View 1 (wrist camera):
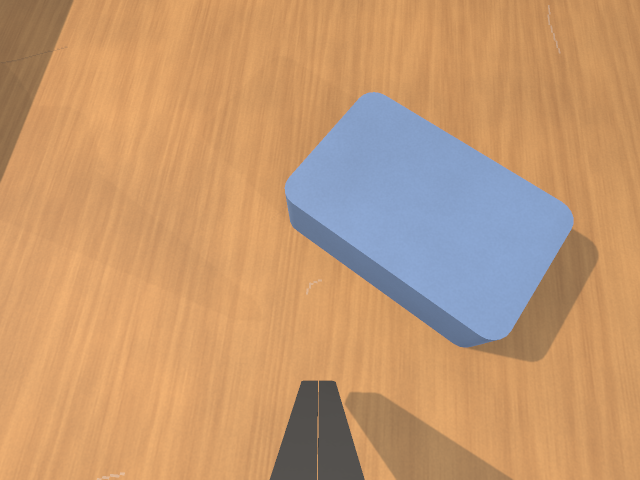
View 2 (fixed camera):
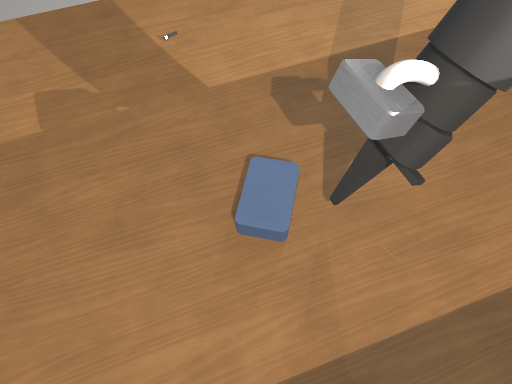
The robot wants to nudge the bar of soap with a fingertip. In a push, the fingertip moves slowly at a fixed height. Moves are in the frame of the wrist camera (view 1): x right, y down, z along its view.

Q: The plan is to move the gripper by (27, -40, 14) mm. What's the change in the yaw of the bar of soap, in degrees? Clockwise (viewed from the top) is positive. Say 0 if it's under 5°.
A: 0

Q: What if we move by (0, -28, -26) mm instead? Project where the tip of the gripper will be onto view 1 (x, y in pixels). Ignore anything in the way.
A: (318, 301)
